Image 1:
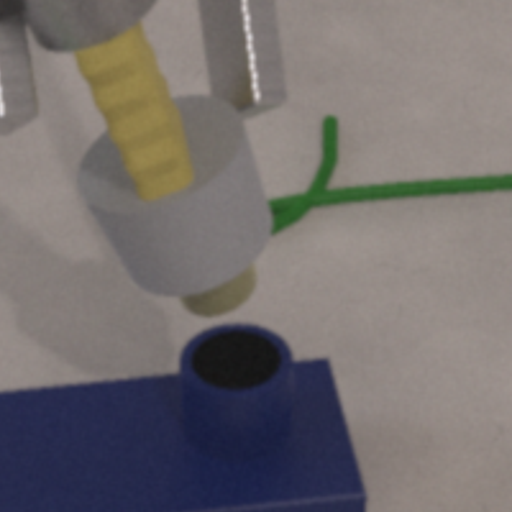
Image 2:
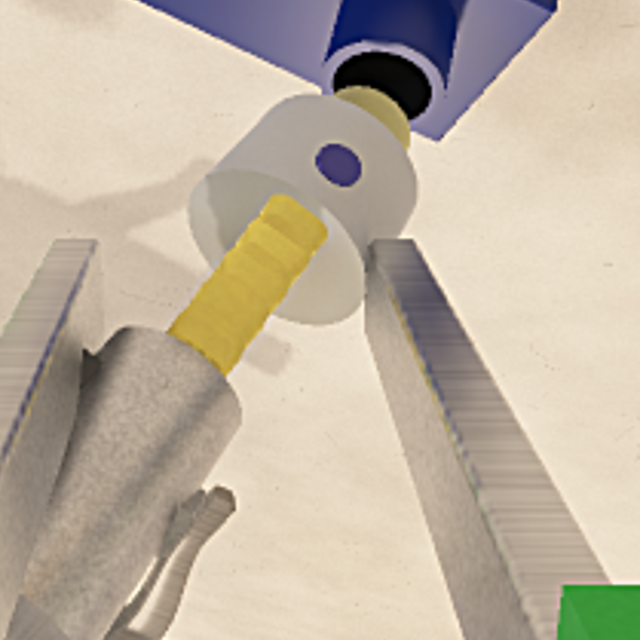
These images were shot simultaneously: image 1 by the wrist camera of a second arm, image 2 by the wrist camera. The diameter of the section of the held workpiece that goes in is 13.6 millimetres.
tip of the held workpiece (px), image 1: [219, 288]
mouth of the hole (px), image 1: [236, 359]
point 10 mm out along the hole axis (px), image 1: [234, 313]
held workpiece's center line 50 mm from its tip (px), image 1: [104, 28]
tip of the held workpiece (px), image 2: [369, 124]
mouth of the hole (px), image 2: [381, 89]
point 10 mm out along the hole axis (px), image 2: [370, 136]
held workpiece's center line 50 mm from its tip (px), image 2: [188, 365]
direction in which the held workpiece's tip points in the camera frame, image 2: [0.51, -0.67, 0.55]
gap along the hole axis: 12 mm
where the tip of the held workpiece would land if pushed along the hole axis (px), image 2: [383, 66]
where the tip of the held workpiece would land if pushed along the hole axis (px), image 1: [221, 344]

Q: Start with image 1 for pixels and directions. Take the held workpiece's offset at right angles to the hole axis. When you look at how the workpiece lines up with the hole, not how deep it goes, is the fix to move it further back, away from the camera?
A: No

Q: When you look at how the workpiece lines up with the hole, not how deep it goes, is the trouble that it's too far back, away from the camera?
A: Yes

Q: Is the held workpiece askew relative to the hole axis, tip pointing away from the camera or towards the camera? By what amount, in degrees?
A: away, 4°
